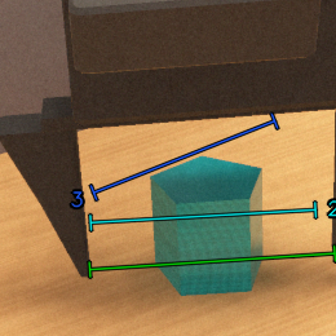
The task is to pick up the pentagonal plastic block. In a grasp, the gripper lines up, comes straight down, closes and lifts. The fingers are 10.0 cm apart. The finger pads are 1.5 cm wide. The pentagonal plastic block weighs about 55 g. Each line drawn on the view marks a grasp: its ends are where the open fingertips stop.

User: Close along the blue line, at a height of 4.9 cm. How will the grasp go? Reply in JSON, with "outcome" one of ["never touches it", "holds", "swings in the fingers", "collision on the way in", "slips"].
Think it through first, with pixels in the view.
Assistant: Open fingertips: (93, 192) and (274, 121)
Way in: clear.
Between the pads: nothing. They close 0.6 cm short of it.
Answer: {"outcome": "never touches it"}
